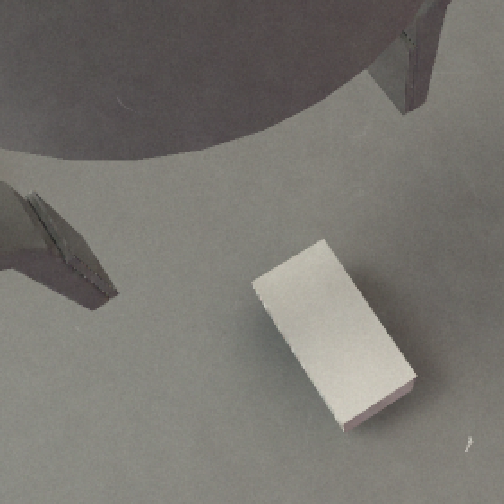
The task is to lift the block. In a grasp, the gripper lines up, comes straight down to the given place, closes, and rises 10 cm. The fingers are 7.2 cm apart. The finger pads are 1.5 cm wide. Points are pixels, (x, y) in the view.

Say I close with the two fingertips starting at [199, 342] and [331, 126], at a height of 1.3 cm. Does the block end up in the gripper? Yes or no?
No
